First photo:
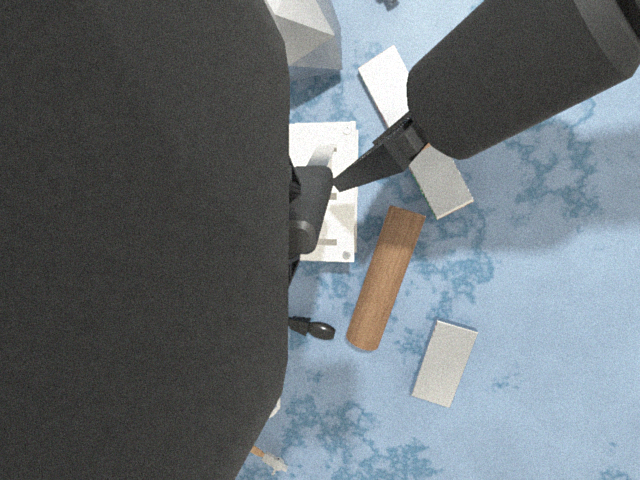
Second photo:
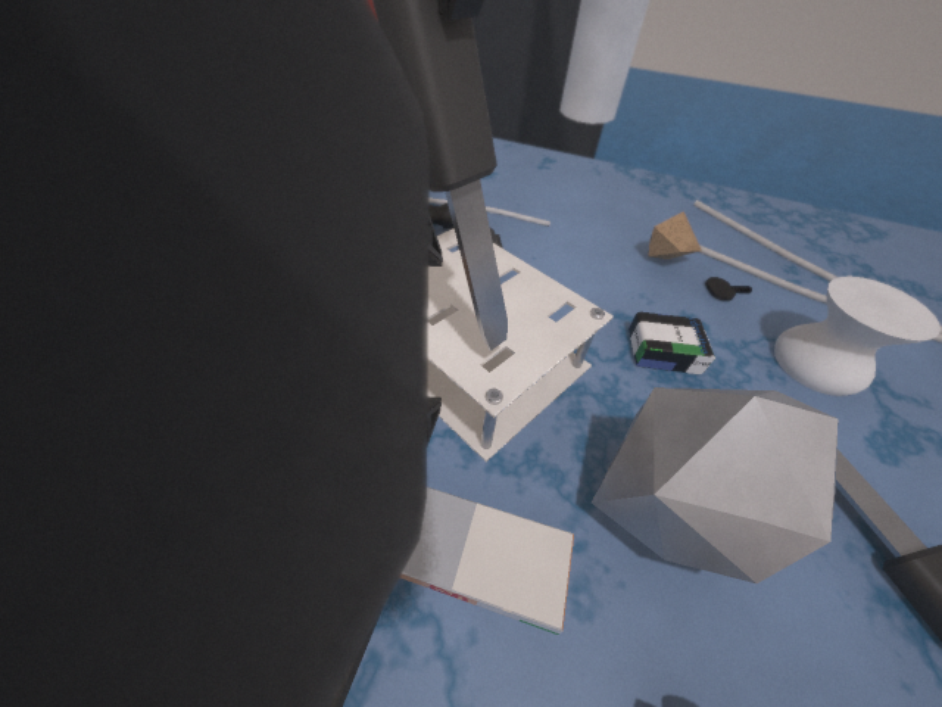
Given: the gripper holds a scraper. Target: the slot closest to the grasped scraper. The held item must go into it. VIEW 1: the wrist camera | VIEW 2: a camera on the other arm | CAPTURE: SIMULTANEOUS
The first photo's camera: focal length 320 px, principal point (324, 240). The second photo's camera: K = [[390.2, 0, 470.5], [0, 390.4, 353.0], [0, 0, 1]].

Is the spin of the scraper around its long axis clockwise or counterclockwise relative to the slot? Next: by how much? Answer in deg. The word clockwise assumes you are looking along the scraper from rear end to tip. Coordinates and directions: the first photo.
0°
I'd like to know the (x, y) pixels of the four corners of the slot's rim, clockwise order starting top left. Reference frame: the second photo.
(479, 364), (506, 345), (515, 352), (489, 372)
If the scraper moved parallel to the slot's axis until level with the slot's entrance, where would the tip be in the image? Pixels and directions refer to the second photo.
(495, 360)
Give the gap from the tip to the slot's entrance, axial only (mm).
10
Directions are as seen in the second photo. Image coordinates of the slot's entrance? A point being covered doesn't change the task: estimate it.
(498, 358)
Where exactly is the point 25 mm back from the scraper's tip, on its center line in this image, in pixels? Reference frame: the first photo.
(321, 157)
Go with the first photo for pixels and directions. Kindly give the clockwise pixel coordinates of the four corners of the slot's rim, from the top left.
(315, 144), (337, 144), (337, 151), (315, 152)
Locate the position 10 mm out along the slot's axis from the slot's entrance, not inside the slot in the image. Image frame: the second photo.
(500, 341)
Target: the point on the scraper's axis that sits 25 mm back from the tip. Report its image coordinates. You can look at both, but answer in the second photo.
(484, 284)
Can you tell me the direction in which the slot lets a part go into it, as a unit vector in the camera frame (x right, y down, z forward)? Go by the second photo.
[-0.05, 0.66, 0.75]
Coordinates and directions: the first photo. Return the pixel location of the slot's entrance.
(326, 148)
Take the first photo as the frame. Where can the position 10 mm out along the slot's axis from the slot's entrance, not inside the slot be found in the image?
(324, 146)
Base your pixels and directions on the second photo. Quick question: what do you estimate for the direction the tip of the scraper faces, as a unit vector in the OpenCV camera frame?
[0.22, 0.82, 0.53]
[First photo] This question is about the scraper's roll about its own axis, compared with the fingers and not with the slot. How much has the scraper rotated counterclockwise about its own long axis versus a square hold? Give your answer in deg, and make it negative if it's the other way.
0
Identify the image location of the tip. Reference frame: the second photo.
(498, 344)
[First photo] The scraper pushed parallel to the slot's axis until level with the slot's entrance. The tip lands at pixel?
(328, 148)
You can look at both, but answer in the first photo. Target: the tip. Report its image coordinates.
(326, 146)
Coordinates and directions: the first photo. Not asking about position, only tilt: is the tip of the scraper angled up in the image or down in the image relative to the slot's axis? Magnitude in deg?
22° up
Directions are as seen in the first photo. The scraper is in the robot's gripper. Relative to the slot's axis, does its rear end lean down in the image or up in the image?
Down
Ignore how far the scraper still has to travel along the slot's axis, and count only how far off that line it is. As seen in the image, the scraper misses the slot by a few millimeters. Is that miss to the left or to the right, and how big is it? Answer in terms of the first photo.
To the right, 1 mm
